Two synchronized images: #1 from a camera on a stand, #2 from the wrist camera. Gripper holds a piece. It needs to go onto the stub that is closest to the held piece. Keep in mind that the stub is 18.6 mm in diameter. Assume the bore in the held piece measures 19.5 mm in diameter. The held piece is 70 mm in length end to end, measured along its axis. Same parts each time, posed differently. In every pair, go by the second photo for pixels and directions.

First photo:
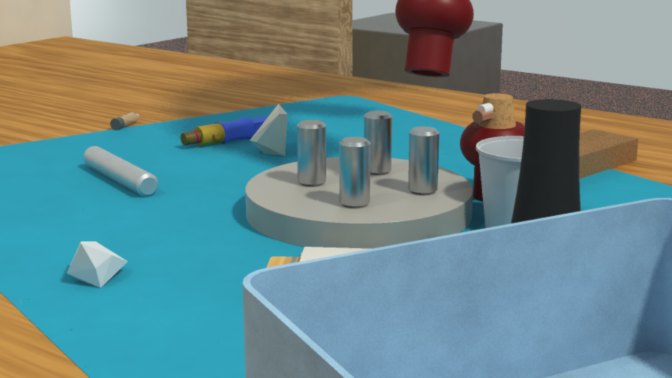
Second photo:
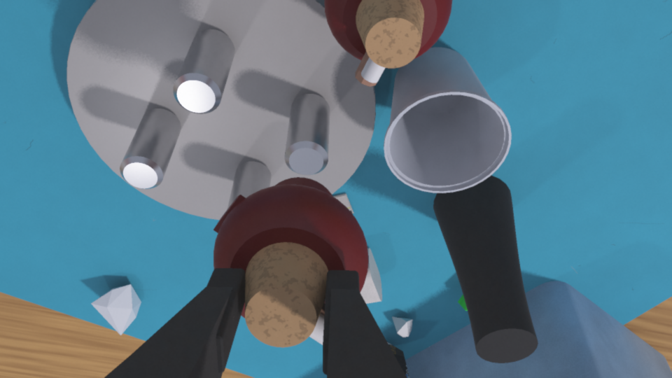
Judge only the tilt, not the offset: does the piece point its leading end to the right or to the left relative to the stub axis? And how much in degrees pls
Right, 2°
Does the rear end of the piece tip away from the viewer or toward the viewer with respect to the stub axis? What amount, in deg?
Toward, 20°
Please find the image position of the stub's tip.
(306, 161)
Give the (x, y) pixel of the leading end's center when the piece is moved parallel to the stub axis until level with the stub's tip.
(304, 154)

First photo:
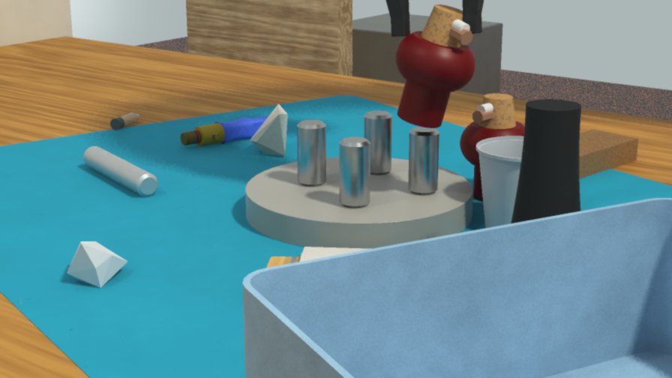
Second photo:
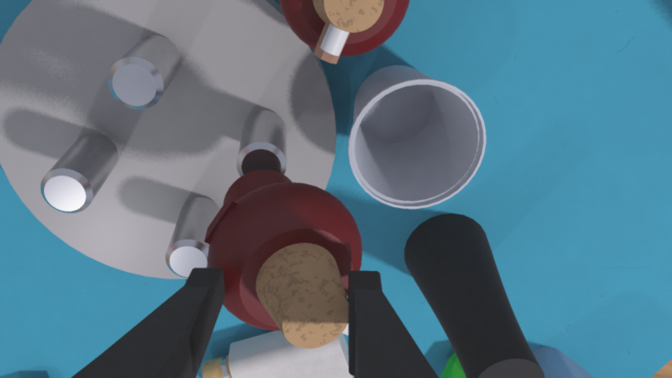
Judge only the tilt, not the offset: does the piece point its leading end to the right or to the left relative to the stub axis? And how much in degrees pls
Left, 14°
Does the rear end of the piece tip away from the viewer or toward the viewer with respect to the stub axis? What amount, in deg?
Toward, 2°
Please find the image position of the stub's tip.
(261, 167)
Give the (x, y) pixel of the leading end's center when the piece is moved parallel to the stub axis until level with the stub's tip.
(262, 193)
